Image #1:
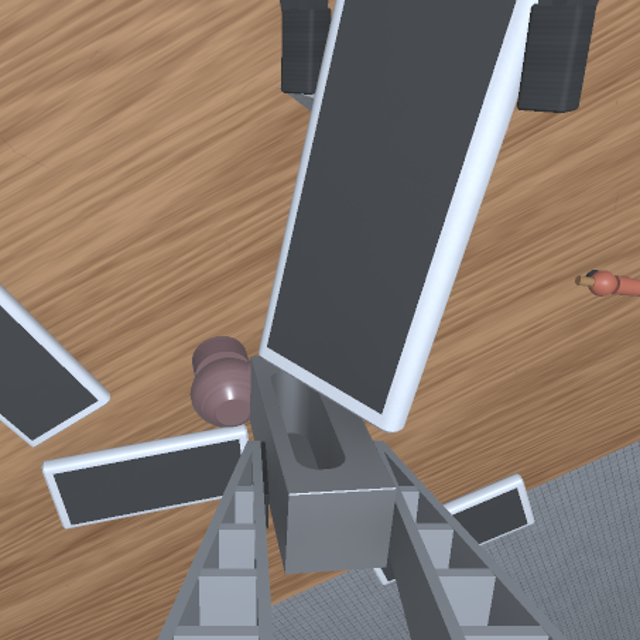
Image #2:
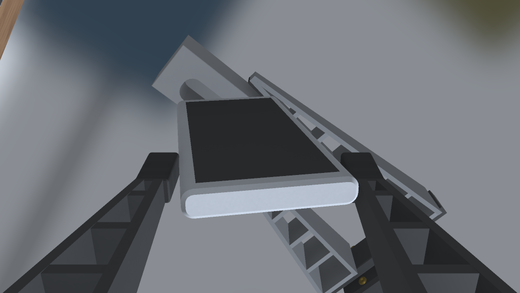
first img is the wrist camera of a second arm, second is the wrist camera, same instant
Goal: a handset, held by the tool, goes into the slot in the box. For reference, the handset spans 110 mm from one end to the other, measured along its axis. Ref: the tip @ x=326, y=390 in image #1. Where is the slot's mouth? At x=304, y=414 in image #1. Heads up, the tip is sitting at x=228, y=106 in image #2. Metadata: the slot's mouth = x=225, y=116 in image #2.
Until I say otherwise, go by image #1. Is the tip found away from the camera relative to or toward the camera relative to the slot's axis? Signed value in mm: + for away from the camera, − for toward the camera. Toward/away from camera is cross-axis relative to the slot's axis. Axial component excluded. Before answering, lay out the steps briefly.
Image #1: tip at x=326, y=390, slot at x=304, y=414
Image #2: tip at x=228, y=106, slot at x=225, y=116
Let g be the gap along the axis, d the offset away from image #1's camera, and s the offset to the right in image #1
s ≈ 5.7 mm
In image #1 it looks 7.1 mm out along the axis: 0.86 g + 0.51 d - 0.01 s = 7.1
In image #2 it looks -5.2 mm out along the axis: 0.36 g - 0.68 d - 0.64 s = -5.2
Solving: g = 5.3 mm, d = 5.1 mm
Answer: 5.1
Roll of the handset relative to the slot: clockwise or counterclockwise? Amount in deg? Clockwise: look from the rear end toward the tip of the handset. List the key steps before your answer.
Across its tip, its midline runs from x=265, y=354 to x=395, y=431
Matched to the slot, that would run from x=311, y=351 to x=345, y=438
So it's rolled about 40° counterclockwise
Answer: 40° counterclockwise
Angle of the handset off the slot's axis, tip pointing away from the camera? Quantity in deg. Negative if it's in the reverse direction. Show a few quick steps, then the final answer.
If it were straight, the handset would be seen about 62° from end-on
It's seen about 62° from end-on
Its rear end leans 62 - 62 = 0°
Answer: 0
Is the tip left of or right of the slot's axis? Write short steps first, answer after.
Tip at x=326, y=390, slot at x=304, y=414
Gap along the axis ≈ 5.3 mm
Pushed straight in, it lands at x=325, y=406
Its miss has a component of 20.0 px right
Scale that way ≈ 3.53 px/mm
Offset = 20.0 / 3.53 = 5.7 mm
Answer: right
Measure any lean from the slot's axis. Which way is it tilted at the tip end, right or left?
left
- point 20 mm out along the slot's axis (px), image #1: x=308, y=350
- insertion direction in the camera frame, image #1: [-0.01, 0.88, 0.47]
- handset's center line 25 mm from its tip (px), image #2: x=234, y=119
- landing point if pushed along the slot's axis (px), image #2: x=228, y=102
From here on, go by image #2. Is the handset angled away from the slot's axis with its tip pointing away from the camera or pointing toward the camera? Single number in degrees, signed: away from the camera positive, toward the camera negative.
7
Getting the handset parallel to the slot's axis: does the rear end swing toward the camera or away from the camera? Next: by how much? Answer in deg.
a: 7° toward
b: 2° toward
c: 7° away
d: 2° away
c
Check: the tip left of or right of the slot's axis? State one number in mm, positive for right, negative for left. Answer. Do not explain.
0.7
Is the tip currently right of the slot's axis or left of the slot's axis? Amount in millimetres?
0.7 mm right
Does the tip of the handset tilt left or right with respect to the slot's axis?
left
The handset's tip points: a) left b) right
a
